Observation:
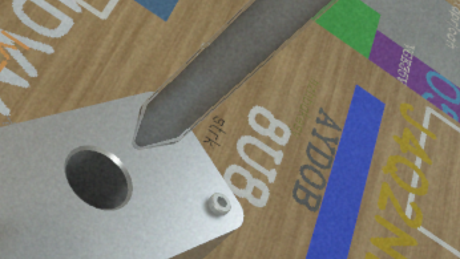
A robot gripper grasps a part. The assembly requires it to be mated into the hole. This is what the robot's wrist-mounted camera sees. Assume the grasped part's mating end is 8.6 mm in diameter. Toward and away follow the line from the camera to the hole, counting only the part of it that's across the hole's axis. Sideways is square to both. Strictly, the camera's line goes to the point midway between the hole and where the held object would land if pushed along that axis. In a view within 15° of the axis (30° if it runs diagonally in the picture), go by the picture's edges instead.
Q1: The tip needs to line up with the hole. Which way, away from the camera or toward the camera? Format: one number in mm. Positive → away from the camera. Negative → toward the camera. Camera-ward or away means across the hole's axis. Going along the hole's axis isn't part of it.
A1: 2

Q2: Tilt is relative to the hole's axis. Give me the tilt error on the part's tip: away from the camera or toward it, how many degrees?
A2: Away from the camera, 3°

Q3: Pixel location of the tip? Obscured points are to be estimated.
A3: (137, 144)

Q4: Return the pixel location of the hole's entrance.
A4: (99, 177)

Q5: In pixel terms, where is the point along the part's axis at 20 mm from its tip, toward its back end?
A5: (204, 81)

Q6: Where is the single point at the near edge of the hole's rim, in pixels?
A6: (81, 196)

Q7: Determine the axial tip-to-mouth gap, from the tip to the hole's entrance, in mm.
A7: 13

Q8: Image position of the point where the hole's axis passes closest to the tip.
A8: (137, 135)

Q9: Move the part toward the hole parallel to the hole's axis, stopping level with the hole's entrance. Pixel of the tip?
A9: (98, 186)
